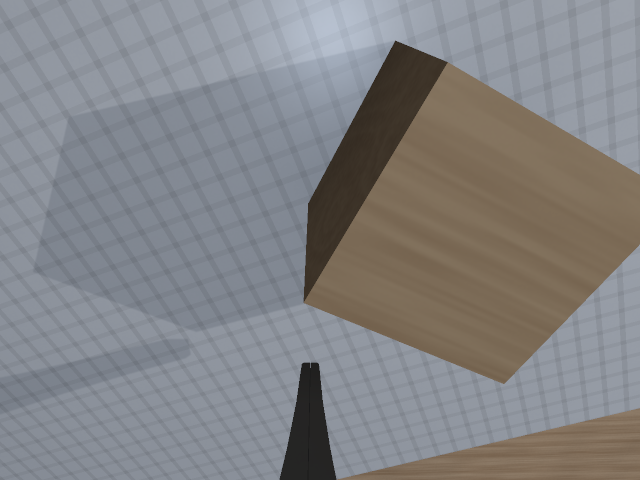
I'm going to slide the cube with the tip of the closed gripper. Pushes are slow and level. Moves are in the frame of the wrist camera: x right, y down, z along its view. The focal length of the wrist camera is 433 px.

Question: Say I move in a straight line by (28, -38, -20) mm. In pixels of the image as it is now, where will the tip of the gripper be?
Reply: (407, 257)

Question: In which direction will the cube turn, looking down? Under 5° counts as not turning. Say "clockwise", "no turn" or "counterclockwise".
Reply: no turn

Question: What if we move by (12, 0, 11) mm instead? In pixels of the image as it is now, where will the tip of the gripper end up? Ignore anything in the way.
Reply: (345, 361)

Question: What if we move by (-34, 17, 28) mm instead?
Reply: (226, 393)

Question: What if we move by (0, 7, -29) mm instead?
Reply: (308, 431)
